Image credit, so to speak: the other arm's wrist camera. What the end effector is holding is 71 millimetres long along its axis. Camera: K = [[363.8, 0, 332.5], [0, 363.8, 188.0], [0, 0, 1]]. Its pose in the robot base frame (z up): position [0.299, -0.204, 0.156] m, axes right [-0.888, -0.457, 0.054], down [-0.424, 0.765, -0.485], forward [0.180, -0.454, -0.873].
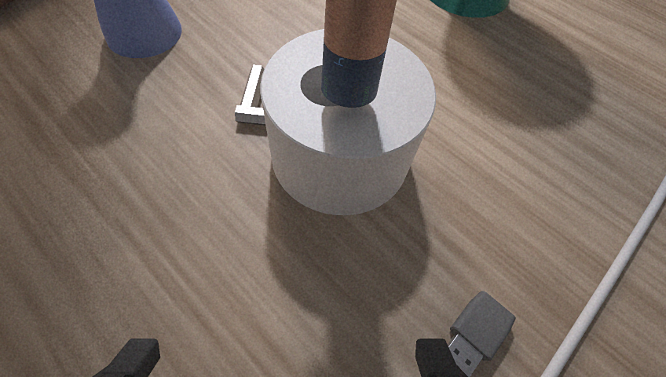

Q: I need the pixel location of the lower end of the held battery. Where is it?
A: [349, 89]

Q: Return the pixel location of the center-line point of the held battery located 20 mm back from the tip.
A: [355, 40]

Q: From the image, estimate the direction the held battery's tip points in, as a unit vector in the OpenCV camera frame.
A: [-0.07, 0.59, 0.81]

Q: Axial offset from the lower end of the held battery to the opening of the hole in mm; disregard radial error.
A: 7.4 mm

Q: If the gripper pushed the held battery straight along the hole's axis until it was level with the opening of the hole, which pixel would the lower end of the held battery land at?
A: [347, 103]

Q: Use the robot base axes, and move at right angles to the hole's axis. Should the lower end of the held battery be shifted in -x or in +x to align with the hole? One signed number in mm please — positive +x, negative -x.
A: 10.8

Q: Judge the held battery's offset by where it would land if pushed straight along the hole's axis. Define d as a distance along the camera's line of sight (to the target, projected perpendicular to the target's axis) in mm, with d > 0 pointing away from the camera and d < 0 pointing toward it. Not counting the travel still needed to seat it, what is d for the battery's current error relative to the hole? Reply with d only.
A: -8.7

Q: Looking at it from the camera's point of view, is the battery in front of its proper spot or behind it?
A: front

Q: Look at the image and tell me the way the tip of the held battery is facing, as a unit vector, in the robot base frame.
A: [-0.04, 0.12, -0.99]

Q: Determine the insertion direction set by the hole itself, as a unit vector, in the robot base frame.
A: [0.00, 0.00, -1.00]

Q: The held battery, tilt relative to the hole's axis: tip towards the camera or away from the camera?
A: Towards

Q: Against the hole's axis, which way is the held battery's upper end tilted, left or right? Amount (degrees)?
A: 0 degrees

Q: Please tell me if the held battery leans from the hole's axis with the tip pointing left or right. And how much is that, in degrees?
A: 0 degrees

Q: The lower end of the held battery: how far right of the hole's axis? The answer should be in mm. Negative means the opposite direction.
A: 8.1
